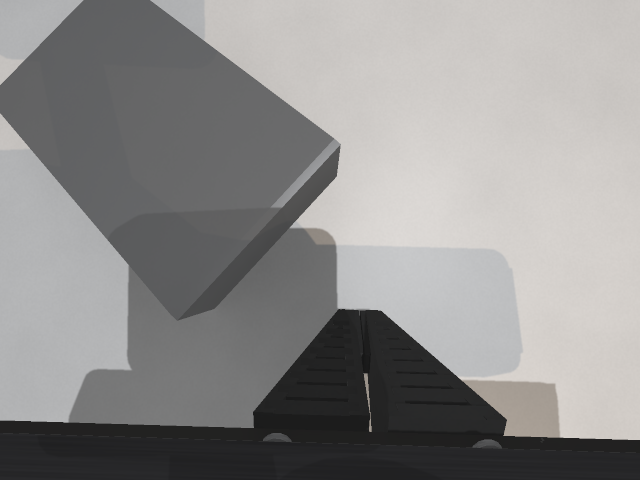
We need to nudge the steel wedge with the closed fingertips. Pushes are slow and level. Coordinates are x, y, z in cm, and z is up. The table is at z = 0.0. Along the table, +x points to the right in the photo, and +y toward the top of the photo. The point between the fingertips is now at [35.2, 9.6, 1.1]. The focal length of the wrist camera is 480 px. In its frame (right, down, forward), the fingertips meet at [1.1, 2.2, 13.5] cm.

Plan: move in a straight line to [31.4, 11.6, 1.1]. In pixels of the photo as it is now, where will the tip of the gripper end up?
[225, 248]

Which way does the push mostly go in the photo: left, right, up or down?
left

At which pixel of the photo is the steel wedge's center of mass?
[183, 157]

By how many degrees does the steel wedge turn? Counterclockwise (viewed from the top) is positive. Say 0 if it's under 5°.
-12
